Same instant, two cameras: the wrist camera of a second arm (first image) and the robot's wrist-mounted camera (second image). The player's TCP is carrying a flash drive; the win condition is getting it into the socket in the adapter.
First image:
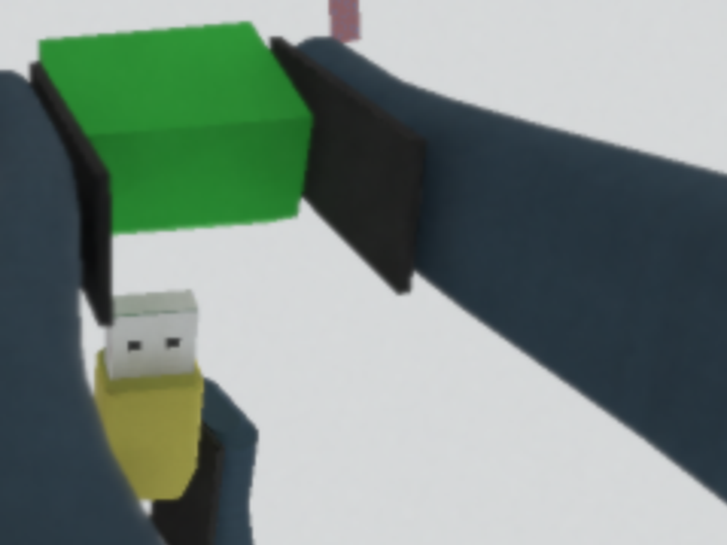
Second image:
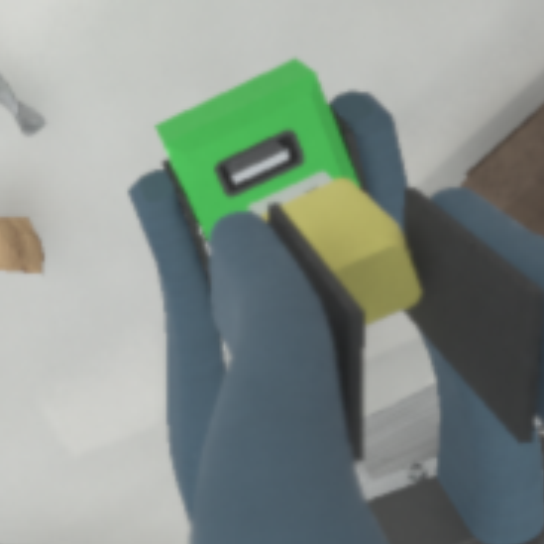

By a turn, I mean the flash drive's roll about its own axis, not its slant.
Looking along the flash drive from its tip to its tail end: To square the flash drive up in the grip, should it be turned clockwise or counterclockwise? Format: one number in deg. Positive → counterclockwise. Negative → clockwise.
20

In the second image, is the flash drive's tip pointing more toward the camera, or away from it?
away

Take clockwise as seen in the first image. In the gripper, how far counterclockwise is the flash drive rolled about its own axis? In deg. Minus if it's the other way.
-20

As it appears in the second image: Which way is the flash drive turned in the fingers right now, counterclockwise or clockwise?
counterclockwise

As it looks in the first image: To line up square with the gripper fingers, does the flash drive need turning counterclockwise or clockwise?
counterclockwise

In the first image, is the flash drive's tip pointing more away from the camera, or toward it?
toward
